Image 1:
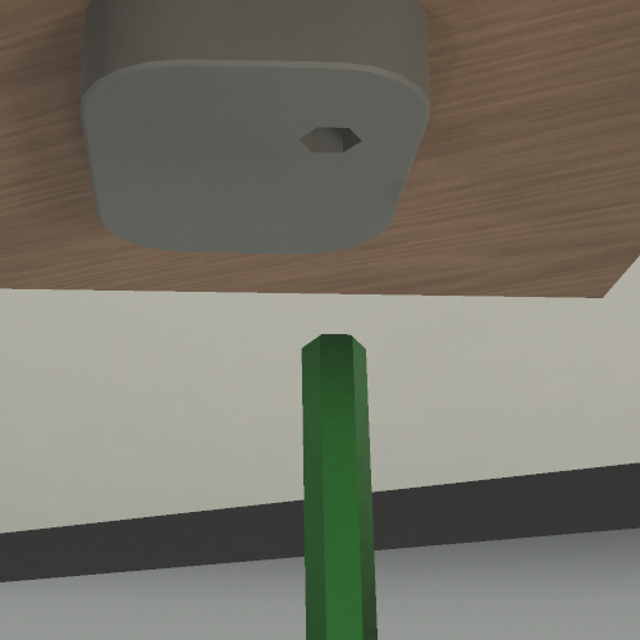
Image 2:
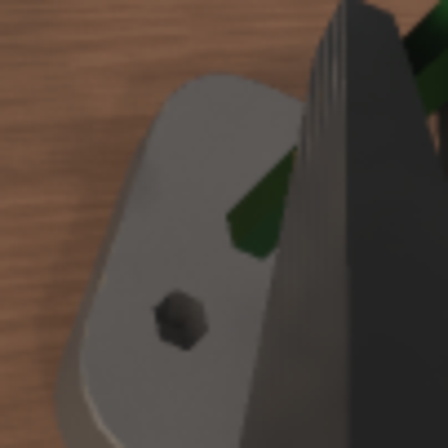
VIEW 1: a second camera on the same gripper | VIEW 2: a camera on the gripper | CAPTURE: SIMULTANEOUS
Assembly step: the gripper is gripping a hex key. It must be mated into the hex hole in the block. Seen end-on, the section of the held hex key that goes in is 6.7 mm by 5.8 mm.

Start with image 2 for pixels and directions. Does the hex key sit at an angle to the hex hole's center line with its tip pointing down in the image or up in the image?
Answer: Up
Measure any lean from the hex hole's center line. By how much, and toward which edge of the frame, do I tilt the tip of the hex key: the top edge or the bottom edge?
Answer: 9° toward the bottom edge
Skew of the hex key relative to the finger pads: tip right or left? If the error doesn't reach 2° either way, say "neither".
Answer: neither
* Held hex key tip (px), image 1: (333, 345)
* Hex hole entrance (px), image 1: (330, 140)
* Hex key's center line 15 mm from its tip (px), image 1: (337, 479)
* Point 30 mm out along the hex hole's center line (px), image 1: (334, 404)
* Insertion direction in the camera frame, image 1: [0.01, -0.96, 0.29]
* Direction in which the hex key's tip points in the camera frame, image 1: [0.01, -0.90, 0.44]
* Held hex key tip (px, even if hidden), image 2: (254, 227)
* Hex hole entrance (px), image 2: (181, 319)
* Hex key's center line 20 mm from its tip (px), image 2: (322, 164)
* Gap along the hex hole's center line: 23.6 mm
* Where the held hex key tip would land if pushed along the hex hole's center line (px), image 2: (181, 320)
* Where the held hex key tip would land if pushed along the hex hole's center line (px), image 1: (330, 140)
